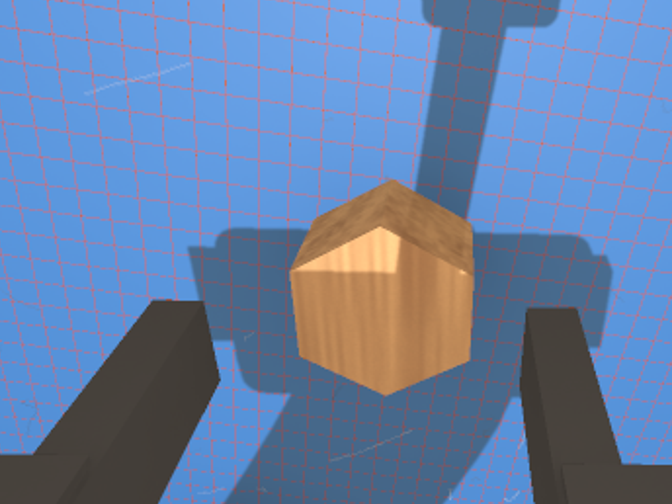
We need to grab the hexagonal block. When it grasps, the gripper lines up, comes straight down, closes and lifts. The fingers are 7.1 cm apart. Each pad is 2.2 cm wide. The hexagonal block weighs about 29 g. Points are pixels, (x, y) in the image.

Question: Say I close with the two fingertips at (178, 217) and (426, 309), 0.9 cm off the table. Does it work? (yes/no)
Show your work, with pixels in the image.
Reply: Way in: a finger hits the hexagonal block at (470, 344).
Answer: no
